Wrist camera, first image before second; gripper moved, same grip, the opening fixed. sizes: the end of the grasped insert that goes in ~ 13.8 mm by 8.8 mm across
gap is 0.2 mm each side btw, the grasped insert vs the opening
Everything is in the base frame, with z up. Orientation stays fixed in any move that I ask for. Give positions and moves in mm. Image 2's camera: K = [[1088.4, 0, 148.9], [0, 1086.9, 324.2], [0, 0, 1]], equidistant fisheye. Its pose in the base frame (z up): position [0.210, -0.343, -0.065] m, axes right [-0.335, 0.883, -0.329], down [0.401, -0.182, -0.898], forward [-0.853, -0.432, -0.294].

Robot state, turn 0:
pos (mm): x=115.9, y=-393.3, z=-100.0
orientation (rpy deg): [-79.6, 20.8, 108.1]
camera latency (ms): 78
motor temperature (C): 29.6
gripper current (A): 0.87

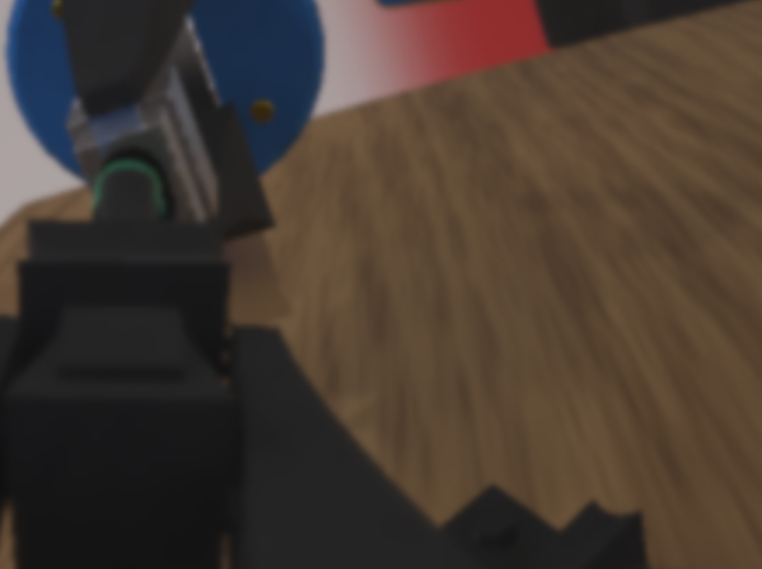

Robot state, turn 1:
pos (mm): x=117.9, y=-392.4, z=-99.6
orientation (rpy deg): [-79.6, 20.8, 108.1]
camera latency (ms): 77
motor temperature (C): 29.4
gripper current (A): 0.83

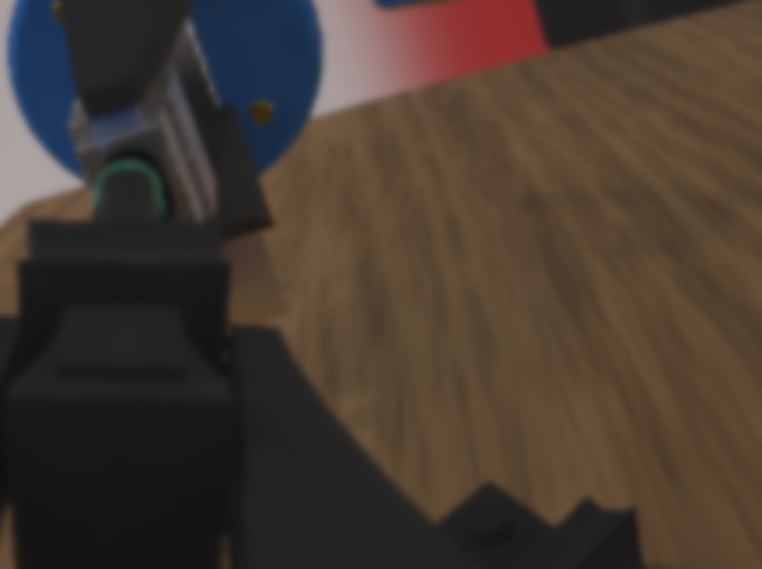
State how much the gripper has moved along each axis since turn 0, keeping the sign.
x=2.0, y=0.9, z=0.4

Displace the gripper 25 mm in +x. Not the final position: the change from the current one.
x=25.0, y=0.0, z=0.0
